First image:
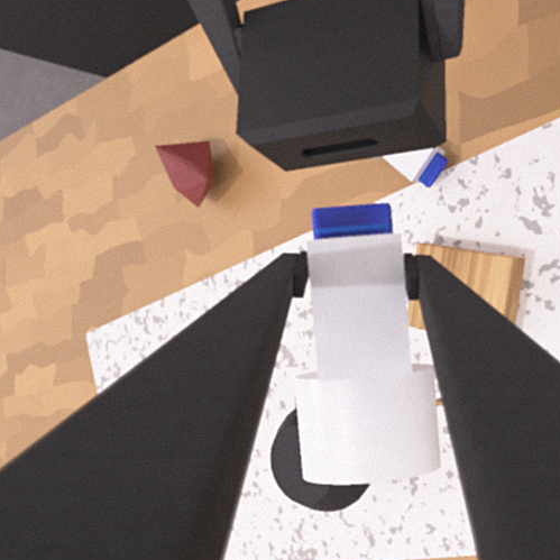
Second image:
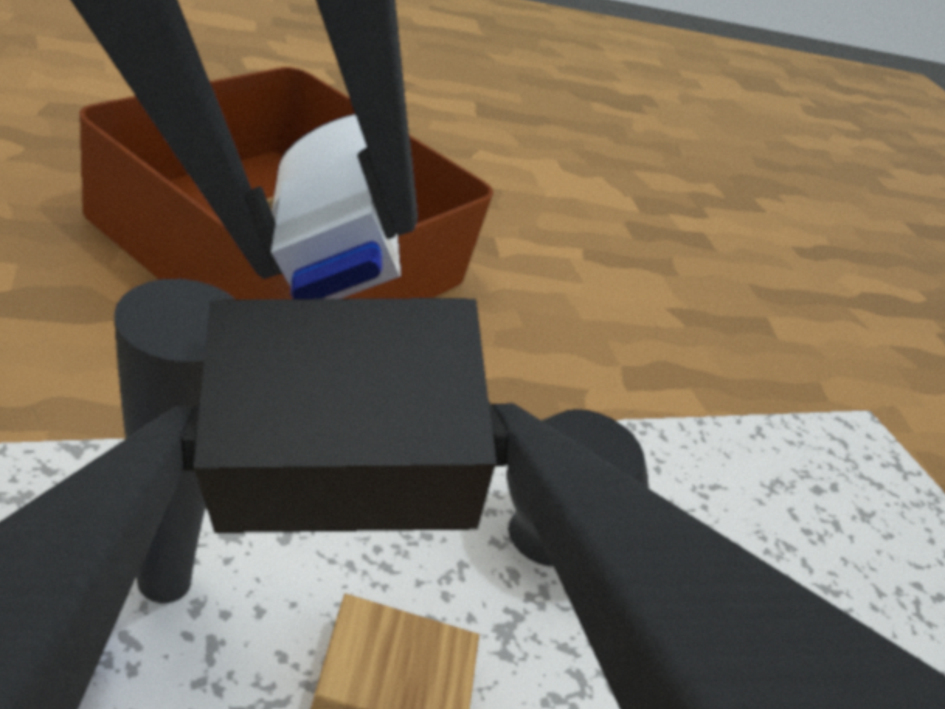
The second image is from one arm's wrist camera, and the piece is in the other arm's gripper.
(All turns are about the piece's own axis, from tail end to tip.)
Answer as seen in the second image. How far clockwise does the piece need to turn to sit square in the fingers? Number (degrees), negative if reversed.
+0.8

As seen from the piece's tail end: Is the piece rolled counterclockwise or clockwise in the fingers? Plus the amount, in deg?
0.8 deg clockwise
